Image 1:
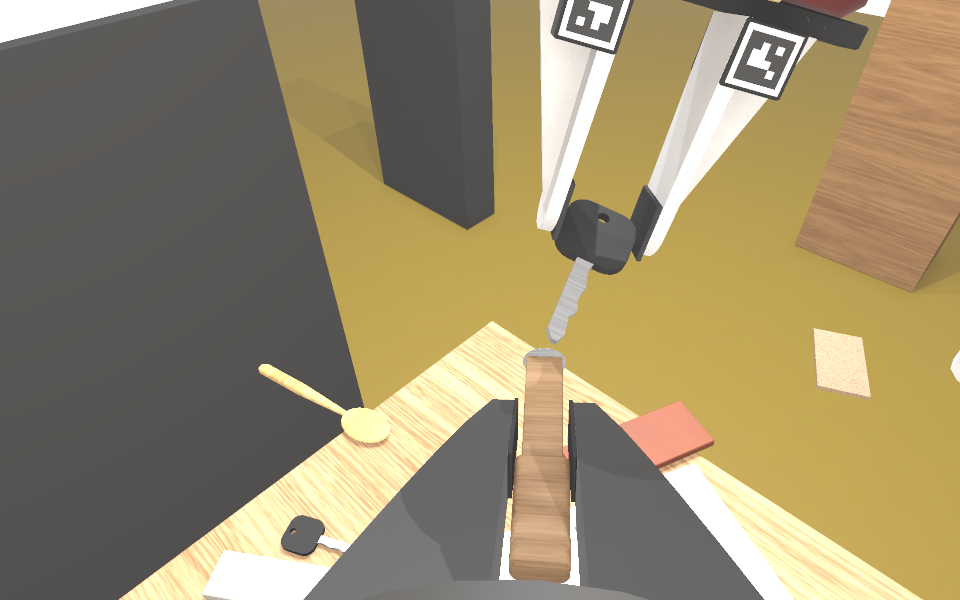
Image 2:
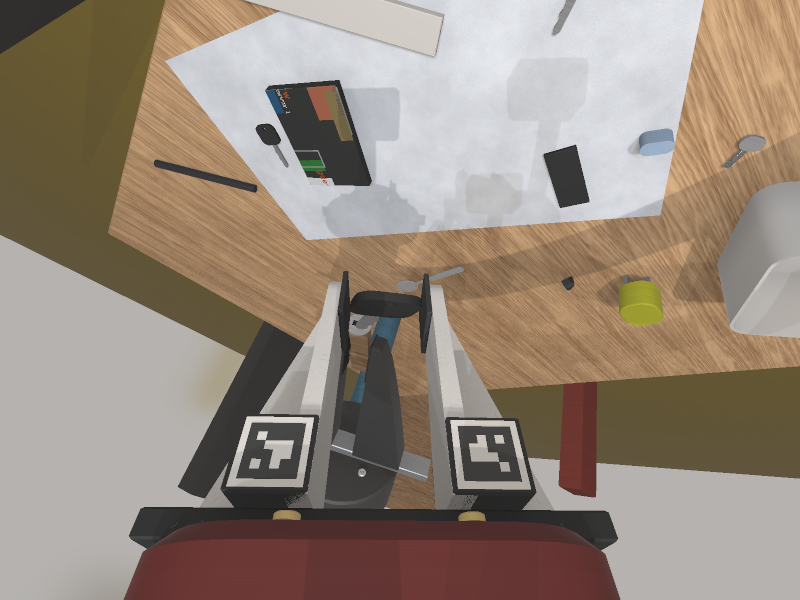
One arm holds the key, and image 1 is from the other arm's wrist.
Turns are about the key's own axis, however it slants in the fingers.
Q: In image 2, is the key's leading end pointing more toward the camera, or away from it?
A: away

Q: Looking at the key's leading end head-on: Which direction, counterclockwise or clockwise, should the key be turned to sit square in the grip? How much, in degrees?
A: clockwise, 1 deg

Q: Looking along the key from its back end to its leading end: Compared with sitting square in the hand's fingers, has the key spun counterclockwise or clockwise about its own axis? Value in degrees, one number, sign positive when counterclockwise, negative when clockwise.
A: -1

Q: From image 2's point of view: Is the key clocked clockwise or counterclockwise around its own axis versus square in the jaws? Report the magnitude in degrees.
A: clockwise, 1 deg
